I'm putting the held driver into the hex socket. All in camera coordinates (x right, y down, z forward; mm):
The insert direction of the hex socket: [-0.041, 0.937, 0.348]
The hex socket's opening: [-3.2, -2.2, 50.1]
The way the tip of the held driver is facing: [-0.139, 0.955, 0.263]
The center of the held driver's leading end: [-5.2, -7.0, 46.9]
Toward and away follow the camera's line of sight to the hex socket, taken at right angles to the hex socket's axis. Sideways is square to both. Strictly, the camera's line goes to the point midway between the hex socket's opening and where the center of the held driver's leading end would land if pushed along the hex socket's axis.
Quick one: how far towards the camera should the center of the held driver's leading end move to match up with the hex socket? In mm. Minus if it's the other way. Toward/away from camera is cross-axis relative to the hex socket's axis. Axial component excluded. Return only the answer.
-1

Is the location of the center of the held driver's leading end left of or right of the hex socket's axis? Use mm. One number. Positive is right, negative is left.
-2

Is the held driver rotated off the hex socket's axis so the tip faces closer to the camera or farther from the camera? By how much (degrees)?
4° closer

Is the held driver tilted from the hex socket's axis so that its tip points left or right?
left
